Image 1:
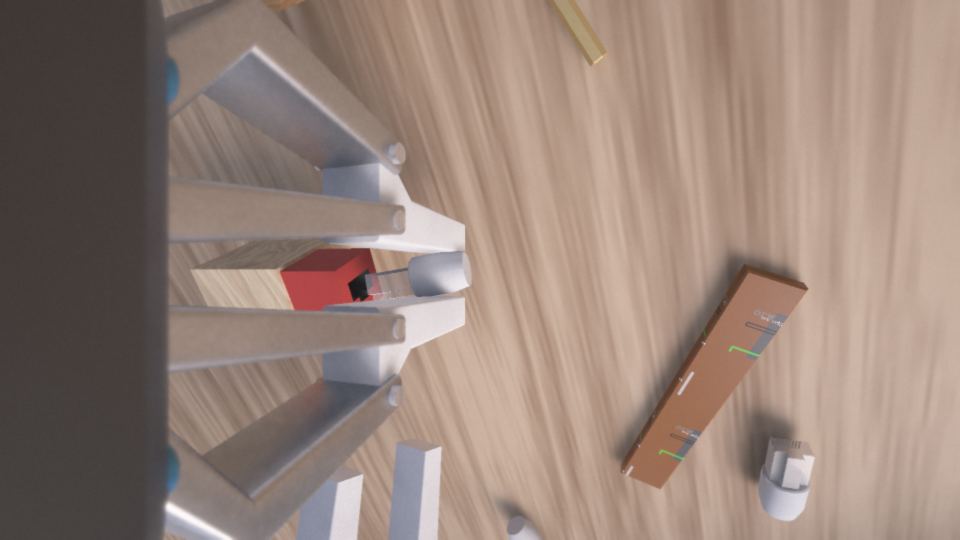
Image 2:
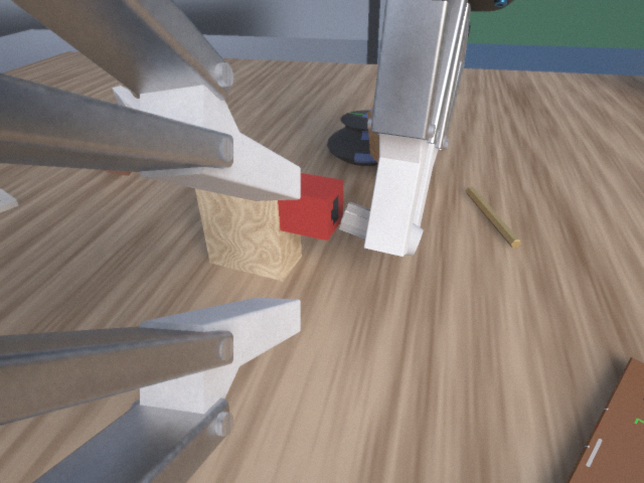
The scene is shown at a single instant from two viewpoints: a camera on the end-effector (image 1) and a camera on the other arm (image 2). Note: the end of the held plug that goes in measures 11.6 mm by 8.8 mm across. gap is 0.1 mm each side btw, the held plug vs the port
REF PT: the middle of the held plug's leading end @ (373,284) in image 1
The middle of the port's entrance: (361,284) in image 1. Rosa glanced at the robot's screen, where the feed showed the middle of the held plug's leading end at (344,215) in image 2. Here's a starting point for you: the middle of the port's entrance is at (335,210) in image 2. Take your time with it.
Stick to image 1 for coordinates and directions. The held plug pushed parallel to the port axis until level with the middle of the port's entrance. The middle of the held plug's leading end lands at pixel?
(363,284)
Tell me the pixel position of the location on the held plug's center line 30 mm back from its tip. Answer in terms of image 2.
(411,240)
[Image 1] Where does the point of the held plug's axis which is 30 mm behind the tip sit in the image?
(459,270)
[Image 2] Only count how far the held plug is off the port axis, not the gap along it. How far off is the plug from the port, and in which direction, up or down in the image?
1 mm down
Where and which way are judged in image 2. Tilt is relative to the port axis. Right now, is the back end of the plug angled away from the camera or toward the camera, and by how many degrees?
Away from the camera, 11 degrees
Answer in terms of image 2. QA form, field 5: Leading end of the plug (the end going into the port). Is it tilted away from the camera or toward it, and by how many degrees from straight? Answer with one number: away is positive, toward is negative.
-11°
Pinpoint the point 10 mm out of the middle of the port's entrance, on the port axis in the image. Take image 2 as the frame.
(358,214)
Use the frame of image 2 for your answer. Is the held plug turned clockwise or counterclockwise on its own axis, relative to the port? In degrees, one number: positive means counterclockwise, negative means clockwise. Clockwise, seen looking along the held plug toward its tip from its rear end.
-26
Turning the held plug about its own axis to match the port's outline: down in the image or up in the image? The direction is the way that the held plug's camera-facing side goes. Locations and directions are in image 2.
down
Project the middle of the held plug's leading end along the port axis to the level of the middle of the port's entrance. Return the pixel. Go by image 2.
(335,213)
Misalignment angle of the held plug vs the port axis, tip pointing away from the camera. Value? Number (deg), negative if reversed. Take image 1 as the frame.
-10
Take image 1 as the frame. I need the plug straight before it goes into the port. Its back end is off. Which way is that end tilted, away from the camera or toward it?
Away from the camera.
